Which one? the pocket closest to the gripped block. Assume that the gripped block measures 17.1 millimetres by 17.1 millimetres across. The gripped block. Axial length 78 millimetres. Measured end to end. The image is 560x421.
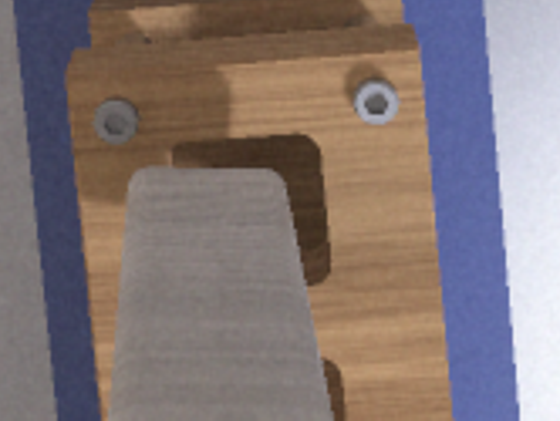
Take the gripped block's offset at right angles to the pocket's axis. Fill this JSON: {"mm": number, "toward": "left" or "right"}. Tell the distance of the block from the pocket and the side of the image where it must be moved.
{"mm": 4.5, "toward": "right"}
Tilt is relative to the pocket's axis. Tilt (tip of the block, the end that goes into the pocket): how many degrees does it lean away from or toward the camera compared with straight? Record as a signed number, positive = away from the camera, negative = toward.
4°
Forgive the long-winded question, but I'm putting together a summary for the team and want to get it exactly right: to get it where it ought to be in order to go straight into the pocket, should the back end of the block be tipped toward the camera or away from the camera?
Away
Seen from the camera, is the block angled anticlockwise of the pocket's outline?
No
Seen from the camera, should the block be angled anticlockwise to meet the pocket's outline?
Yes
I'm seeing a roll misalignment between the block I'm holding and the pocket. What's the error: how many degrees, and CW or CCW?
7° CW
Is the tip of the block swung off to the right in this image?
No.
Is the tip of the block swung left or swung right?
It's swung left.
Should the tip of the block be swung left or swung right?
It should be swung right.
